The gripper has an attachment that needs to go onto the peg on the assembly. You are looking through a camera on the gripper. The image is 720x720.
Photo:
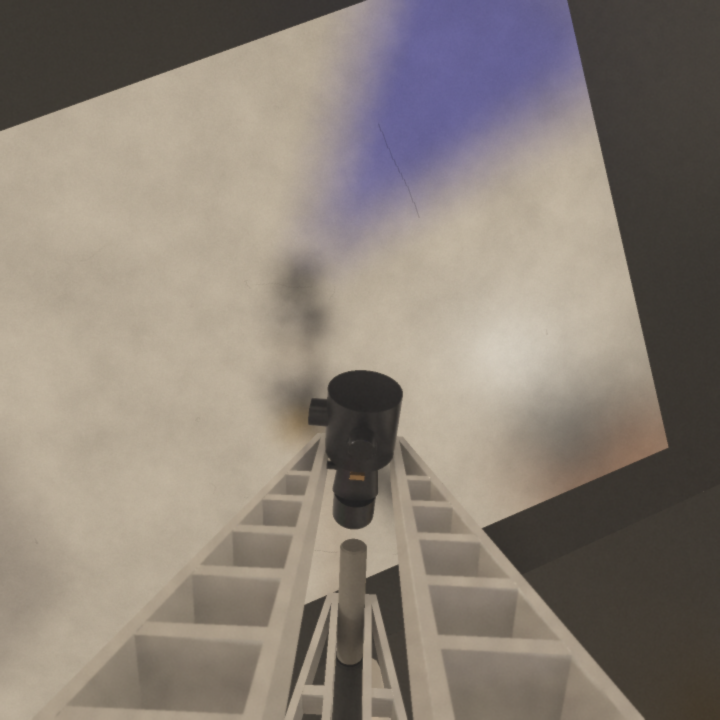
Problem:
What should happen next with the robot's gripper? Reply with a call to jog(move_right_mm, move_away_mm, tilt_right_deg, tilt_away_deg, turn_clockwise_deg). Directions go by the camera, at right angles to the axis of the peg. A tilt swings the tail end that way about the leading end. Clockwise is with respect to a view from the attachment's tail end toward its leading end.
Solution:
jog(0.6, -5.2, -3, 22, 0)
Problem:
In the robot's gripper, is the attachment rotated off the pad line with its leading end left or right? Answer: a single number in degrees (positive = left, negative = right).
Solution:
3
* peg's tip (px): x=353, y=545
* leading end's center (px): x=353, y=512
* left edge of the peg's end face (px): x=342, y=544
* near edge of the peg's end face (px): x=353, y=551
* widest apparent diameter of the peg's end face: 23 px
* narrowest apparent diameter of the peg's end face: 13 px
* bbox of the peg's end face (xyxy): [342, 538, 365, 551]
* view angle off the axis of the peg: 59°
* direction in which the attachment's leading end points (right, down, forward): [-0.08, 0.87, 0.50]
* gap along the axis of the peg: 7.6 mm
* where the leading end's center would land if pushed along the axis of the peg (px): x=352, y=535
